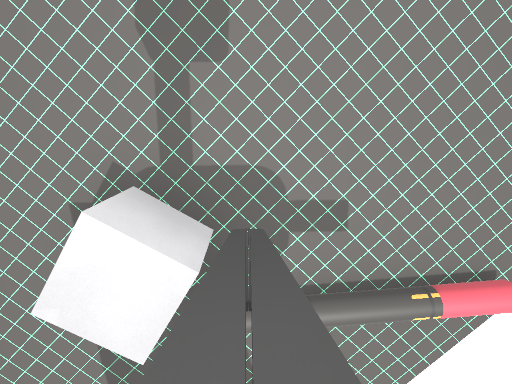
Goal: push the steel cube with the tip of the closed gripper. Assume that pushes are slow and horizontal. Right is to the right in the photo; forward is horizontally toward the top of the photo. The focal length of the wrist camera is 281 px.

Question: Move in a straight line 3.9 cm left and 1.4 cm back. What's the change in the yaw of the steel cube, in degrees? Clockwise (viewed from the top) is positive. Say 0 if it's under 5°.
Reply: 9

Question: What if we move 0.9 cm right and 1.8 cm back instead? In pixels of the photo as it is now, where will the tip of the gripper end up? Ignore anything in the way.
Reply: (270, 273)

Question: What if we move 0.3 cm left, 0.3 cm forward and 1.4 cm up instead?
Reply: (237, 239)

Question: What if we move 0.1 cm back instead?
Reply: (247, 235)
